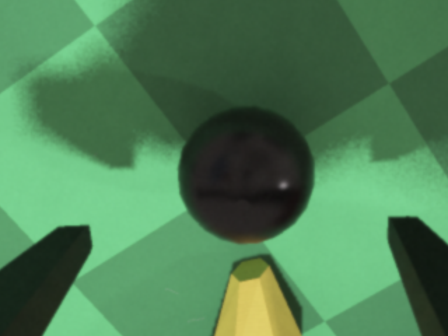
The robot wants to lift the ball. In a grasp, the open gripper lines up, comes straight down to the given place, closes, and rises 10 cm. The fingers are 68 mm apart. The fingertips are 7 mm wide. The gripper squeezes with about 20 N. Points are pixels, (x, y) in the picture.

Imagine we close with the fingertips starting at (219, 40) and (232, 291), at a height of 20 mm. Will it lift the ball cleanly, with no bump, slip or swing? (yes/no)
yes
